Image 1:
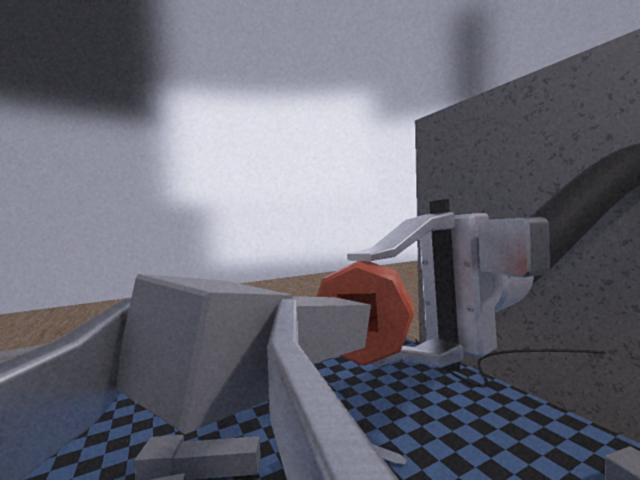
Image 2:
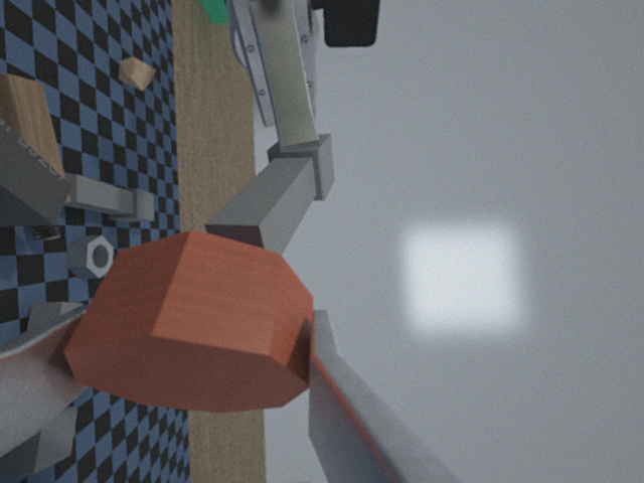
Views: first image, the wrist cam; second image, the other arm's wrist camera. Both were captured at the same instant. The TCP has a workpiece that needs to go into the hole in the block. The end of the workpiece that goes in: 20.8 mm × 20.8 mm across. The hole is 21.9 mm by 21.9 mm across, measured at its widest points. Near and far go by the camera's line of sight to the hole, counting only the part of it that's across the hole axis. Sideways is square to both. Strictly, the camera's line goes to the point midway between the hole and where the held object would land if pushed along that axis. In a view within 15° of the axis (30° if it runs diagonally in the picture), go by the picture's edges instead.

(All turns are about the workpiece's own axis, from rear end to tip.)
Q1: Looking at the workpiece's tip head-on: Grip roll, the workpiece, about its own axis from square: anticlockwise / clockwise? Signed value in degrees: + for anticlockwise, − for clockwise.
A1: +10

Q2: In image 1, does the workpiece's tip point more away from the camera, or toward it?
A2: away

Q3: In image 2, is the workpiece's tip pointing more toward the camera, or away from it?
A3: toward
